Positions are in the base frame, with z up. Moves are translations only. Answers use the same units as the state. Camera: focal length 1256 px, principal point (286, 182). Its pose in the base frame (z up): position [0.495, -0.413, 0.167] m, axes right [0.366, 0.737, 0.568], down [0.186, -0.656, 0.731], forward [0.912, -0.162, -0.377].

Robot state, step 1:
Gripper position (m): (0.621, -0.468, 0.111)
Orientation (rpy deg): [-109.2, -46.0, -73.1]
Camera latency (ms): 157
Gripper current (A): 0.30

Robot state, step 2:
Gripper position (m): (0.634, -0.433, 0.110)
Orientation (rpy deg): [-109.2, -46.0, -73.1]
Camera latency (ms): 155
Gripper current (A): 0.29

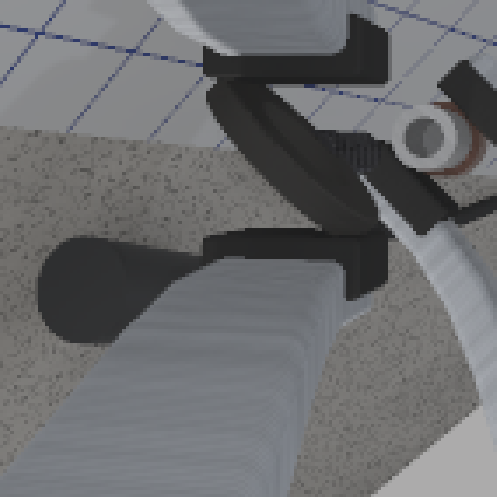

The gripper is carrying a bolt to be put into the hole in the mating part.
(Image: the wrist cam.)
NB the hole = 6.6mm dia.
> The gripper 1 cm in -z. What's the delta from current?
(0.000, 0.000, -0.010)
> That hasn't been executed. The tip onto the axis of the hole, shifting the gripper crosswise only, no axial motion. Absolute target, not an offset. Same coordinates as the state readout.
(0.634, -0.428, 0.111)
